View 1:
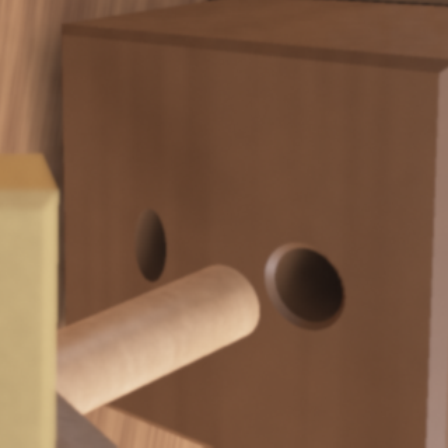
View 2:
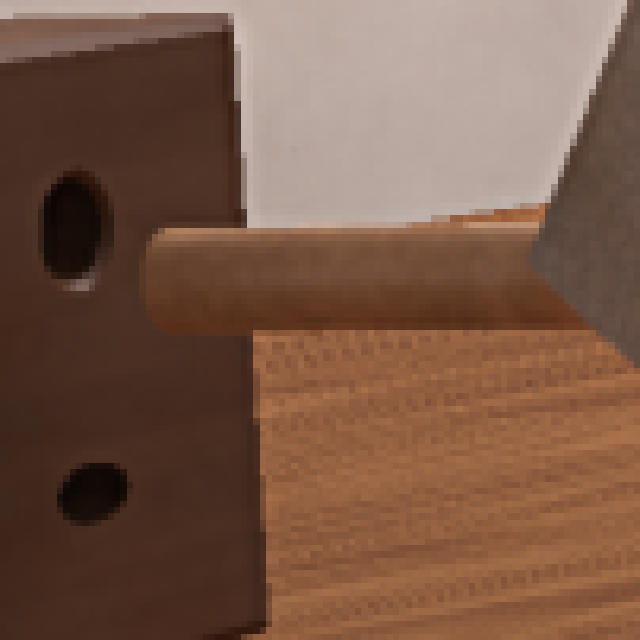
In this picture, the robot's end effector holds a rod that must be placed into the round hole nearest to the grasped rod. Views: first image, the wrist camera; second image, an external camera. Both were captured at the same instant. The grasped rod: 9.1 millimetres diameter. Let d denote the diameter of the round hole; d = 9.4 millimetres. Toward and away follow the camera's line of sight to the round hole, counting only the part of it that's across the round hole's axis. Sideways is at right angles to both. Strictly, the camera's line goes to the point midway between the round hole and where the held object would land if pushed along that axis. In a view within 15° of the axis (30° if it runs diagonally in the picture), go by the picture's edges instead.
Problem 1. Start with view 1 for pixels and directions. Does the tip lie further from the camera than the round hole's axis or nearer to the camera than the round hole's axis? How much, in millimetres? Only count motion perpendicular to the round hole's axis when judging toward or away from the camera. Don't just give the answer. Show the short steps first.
View 1: tip at (226, 301), round hole at (304, 286)
View 2: tip at (170, 280), round hole at (77, 230)
Let g be the gap along the axis, d the offset away from view 1's camera, and s the offset downward in view 1
s ≈ -1.6 mm
In view 1 it looks 9.0 mm out along the axis: 0.6 g + 0.8 d + 0.01 s = 9.0
In view 2 it looks 4.4 mm across the axis (down is positive): 0.79 d - 0.62 s = 4.4
Solving: g = 9.3 mm, d = 4.3 mm
Answer: 4.3 mm further
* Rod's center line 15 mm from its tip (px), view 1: (147, 336)
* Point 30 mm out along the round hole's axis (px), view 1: (144, 347)
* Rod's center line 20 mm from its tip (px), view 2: (363, 278)
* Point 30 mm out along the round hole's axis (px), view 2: (356, 232)
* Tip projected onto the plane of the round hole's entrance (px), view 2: (85, 279)
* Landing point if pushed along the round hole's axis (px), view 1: (272, 284)
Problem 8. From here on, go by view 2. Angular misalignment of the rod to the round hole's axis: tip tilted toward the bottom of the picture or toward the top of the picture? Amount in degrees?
1 deg down
